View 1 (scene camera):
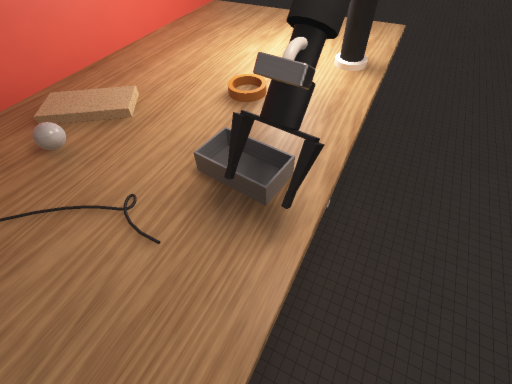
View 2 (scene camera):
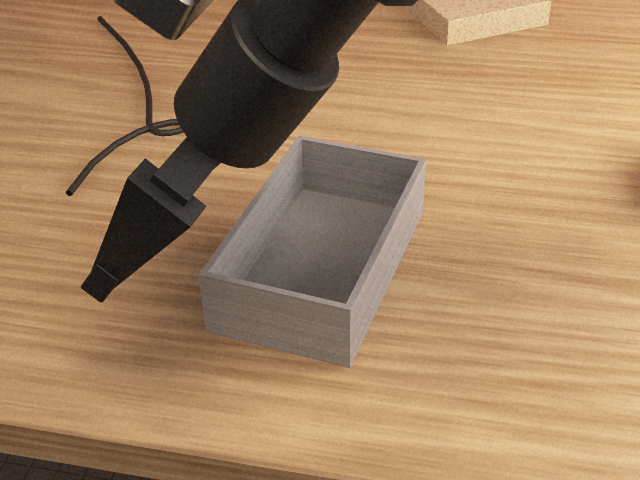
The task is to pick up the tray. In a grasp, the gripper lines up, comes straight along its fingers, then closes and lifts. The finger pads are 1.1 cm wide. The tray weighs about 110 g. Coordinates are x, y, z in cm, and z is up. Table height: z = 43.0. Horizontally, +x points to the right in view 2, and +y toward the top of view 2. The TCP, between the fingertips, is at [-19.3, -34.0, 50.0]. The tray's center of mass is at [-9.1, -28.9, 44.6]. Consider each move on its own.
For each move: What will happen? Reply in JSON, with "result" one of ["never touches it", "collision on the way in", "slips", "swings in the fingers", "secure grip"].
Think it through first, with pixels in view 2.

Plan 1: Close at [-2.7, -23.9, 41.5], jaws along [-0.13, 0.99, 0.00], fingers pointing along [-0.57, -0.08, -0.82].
Open fingertips: [400, 200] and [427, 280]
Their height above the table: -1.5 cm
Way in: a finger hits the table at [425, 181].
Answer: {"result": "collision on the way in"}

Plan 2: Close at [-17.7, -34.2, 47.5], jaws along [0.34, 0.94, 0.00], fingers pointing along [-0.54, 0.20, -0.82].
Open fingertips: [135, 319] and [207, 223]
Their height above the table: 4.5 cm
Way in: clear.
Between the pads: nothing. They close 0.7 cm to the side of it.
Answer: {"result": "never touches it"}

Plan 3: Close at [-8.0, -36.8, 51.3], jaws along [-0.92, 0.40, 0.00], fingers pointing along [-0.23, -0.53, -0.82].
Open fingertips: [265, 224] and [424, 265]
Their height above the table: 8.3 cm
Way in: clear.
Between the pads: nothing. They close 6.3 cm to the side of it.
Answer: {"result": "never touches it"}
